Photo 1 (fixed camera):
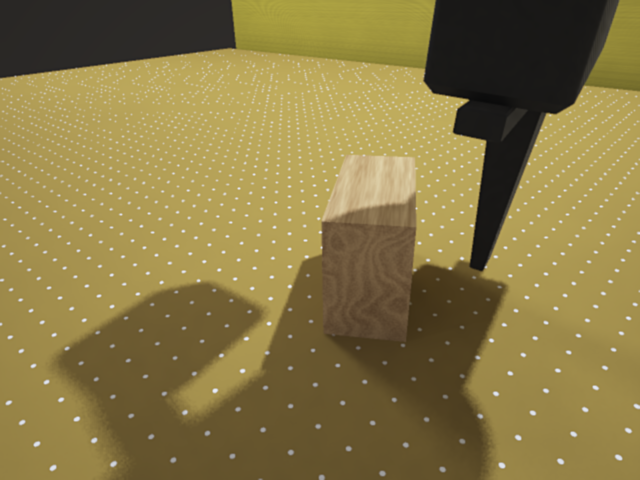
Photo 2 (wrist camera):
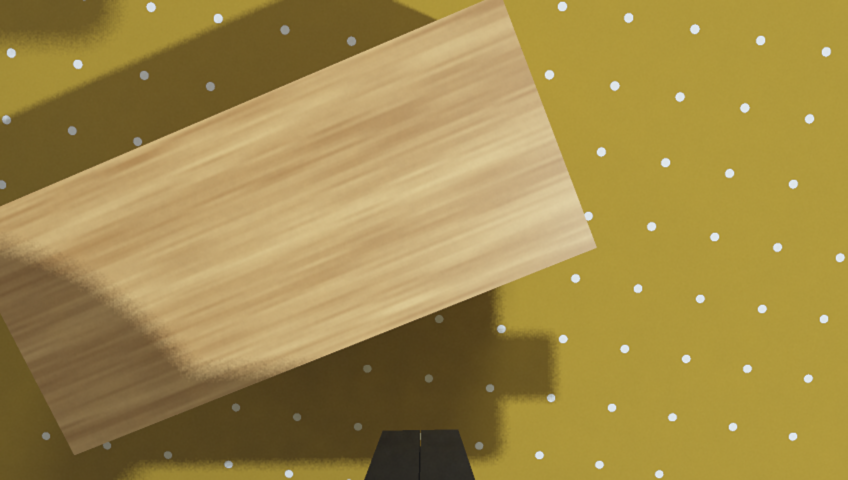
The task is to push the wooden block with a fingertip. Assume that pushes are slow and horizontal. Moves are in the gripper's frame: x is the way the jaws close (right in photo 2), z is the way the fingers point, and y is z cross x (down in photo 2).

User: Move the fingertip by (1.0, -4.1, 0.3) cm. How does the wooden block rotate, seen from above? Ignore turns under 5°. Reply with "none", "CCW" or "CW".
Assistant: CCW
